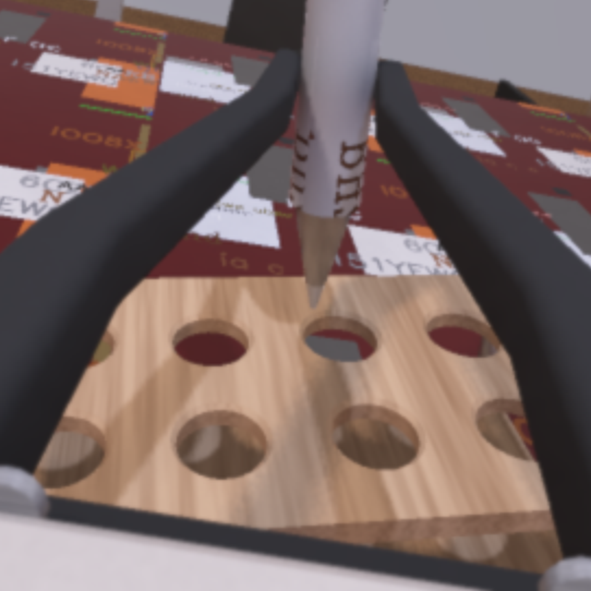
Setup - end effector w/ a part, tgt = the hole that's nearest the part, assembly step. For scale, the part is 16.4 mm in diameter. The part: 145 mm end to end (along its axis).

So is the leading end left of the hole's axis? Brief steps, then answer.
Leading end at [312, 306], hole at [340, 334]
Gap along the axis ≈ 6.2 mm
Pushed straight in, it lands at [310, 328]
Its miss has a component of 30.7 px left
Scale that way ≈ 4.15 px/mm
Offset = 30.7 / 4.15 = 7.4 mm
Answer: yes
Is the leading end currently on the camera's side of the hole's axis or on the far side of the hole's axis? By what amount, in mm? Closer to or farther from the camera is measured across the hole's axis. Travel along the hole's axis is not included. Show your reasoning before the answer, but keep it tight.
Leading end at [312, 306], hole at [340, 334]
Gap along the axis ≈ 6.2 mm
Pushed straight in, it lands at [310, 328]
Its miss has a component of 1.2 px away from the camera
Scale that way ≈ 2.51 px/mm
Offset = 1.2 / 2.51 = 0.5 mm
Answer: far side, 0.5 mm
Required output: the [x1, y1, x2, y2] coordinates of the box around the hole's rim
[303, 312, 377, 358]
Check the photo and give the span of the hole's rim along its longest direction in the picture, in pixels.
75 px
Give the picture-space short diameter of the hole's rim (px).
45 px
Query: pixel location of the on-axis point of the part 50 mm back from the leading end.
[333, 112]
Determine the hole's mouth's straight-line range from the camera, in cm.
19.7 cm
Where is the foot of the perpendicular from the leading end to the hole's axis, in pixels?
[343, 312]
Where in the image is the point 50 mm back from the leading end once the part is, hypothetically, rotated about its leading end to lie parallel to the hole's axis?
[333, 112]
